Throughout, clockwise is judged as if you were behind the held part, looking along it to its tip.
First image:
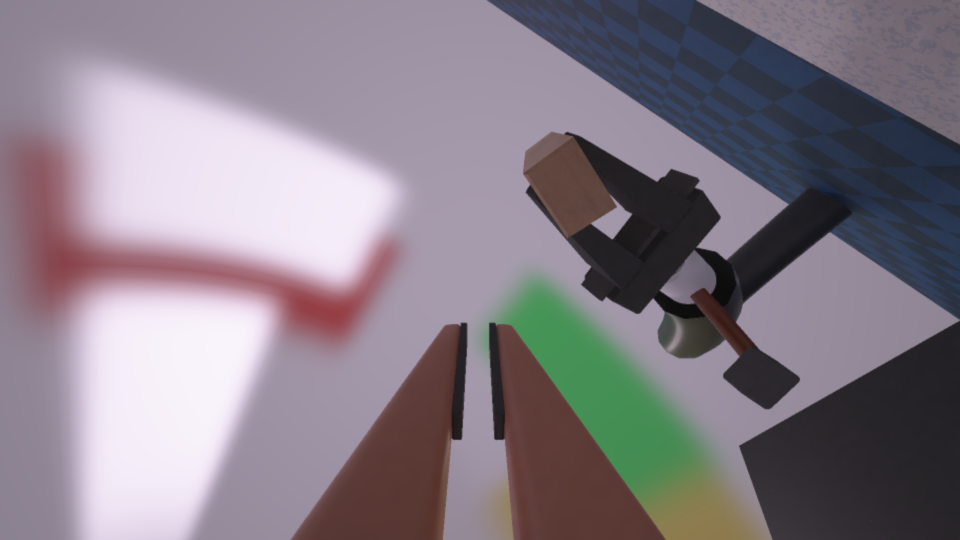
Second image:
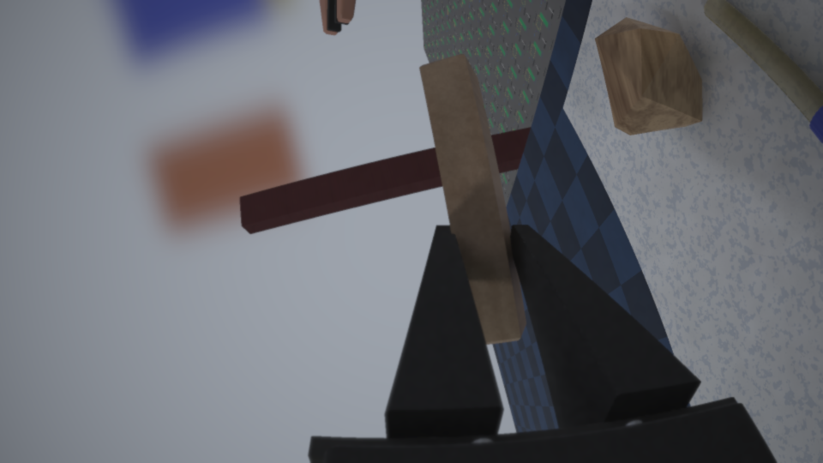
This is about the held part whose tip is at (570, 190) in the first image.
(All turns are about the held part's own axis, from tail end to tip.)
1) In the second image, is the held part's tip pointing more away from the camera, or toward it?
Away
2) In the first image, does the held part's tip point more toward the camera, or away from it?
Toward
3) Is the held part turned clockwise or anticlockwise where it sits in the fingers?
Anticlockwise
